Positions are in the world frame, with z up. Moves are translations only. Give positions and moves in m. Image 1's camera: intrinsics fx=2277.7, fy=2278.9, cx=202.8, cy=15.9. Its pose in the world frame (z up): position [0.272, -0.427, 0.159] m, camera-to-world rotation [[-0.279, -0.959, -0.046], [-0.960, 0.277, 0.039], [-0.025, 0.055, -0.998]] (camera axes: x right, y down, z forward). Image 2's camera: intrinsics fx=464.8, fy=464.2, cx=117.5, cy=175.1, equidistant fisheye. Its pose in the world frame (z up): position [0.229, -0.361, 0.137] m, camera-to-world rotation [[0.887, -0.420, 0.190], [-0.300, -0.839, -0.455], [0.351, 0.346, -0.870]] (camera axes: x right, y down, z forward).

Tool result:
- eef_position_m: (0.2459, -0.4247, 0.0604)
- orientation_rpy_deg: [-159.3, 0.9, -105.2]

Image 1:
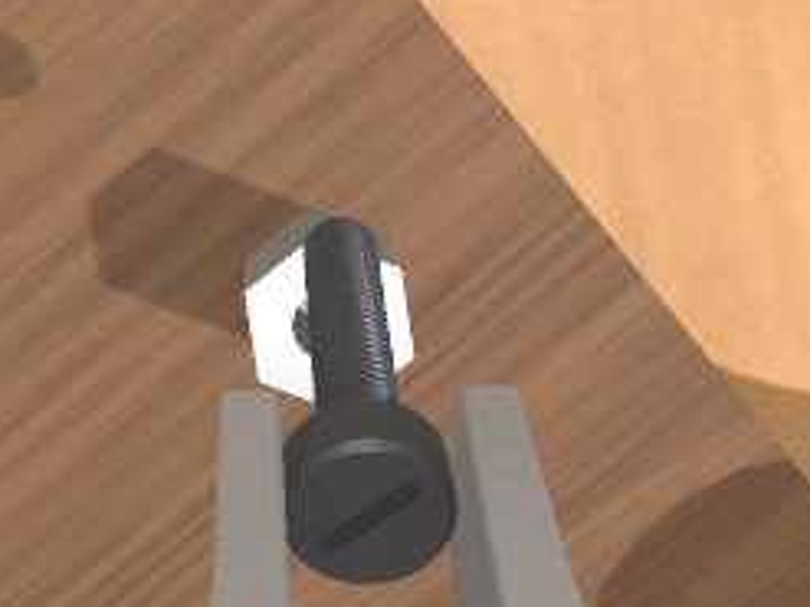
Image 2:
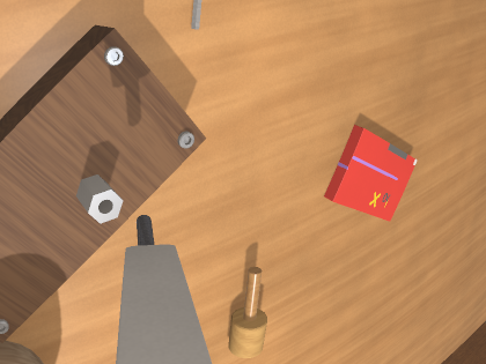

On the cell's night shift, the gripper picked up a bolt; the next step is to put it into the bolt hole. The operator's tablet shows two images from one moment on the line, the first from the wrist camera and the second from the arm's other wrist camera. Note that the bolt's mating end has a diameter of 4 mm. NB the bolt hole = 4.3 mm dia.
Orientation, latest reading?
[-159.3, 0.9, -105.2]
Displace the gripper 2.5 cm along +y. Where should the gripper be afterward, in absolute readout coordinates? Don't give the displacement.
(0.2459, -0.3997, 0.0604)
